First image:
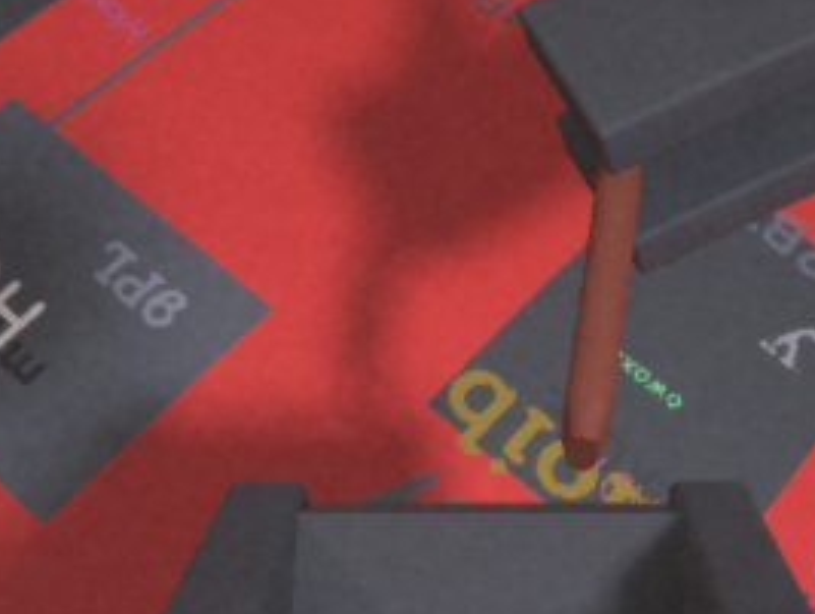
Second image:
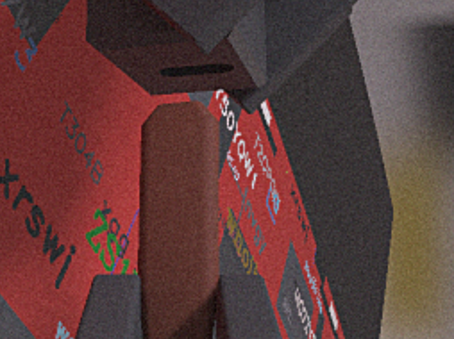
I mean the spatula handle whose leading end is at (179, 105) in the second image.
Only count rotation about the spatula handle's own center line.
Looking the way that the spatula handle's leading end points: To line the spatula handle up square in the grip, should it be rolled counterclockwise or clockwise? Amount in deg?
clockwise, 14.9°
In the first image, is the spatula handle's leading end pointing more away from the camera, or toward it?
toward
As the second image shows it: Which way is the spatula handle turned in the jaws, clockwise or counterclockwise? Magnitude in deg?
counterclockwise, 14.9°
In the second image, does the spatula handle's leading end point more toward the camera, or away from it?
away
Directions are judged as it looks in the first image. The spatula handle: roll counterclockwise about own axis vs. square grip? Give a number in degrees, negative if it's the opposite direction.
-14.9
